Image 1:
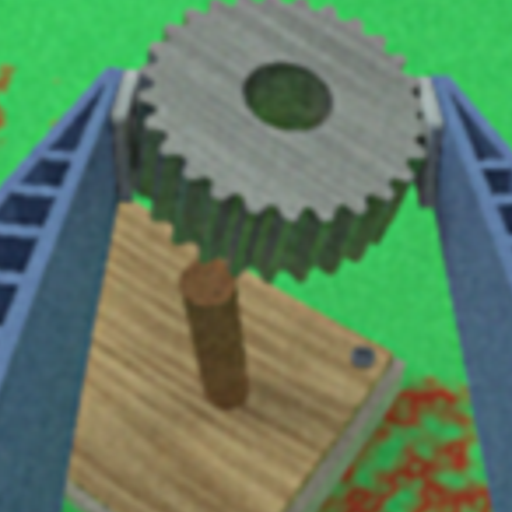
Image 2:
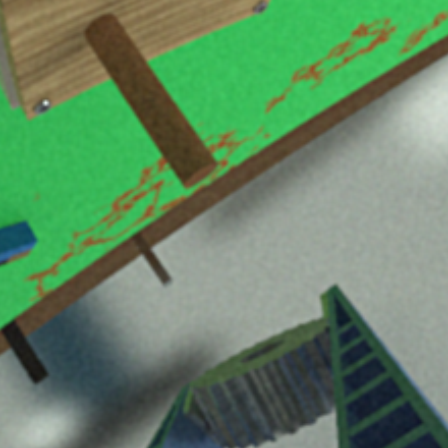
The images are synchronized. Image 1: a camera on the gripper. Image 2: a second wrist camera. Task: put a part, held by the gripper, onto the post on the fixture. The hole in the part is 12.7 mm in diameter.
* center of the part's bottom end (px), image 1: (267, 165)
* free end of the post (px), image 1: (207, 281)
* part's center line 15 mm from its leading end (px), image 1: (286, 102)
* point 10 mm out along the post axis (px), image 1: (203, 255)
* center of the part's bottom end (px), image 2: (262, 351)
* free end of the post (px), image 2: (201, 175)
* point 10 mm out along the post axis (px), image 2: (223, 206)
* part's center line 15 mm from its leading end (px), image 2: (289, 403)
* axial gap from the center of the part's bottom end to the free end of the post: 45.2 mm
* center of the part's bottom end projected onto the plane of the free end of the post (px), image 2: (157, 204)
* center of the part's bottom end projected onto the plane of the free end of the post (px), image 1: (274, 305)
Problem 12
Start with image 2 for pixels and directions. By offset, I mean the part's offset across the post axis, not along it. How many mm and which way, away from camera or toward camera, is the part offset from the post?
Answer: 1.3 mm toward the camera.
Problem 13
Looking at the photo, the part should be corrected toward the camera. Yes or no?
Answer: No
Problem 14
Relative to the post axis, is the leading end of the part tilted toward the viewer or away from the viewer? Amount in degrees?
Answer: toward, 3.4 deg
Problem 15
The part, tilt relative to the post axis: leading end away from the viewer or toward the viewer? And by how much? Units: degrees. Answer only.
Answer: toward, 3.4 deg
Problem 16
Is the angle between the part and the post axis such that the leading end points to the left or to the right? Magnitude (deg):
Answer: right, 10.8 deg
